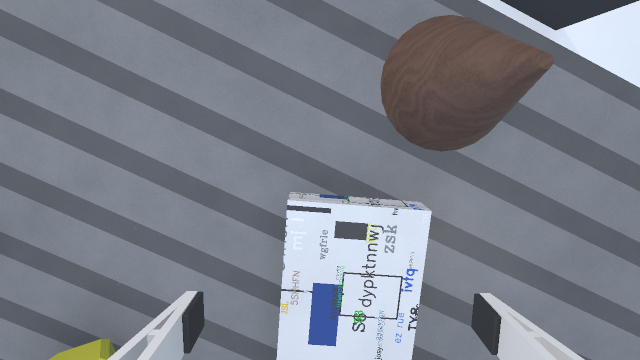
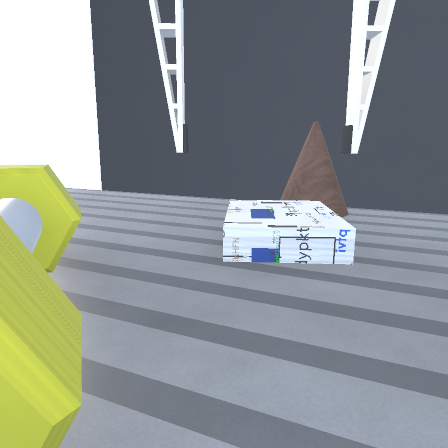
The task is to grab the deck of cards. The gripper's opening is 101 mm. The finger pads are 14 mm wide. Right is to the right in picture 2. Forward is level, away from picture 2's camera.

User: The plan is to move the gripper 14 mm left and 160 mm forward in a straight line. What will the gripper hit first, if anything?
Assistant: The wooden cone
